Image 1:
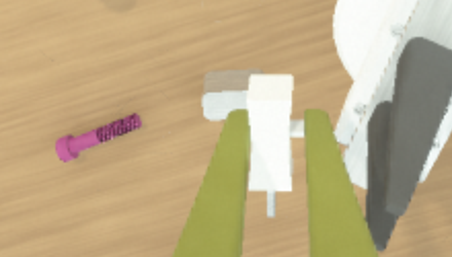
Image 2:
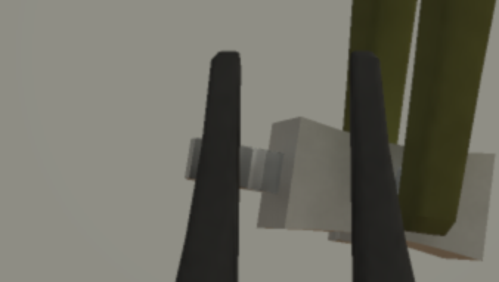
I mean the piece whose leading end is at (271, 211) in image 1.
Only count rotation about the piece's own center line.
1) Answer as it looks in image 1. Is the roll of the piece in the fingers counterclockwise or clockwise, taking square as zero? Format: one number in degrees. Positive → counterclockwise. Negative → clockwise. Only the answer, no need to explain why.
-1.6

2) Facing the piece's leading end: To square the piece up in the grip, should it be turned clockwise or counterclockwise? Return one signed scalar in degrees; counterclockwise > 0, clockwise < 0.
-1.6

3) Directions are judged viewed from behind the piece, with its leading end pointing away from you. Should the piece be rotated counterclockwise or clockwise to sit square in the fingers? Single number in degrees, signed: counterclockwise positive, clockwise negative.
1.6
